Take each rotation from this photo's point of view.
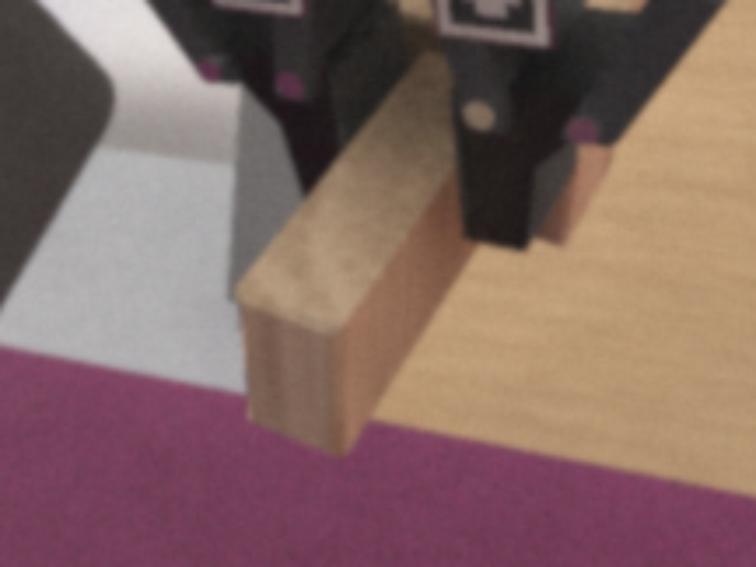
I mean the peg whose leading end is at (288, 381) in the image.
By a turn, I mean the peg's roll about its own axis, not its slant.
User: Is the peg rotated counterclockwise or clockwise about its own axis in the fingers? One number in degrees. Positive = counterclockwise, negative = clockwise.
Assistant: -8
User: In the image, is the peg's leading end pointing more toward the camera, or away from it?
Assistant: toward
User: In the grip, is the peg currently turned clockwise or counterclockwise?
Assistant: clockwise
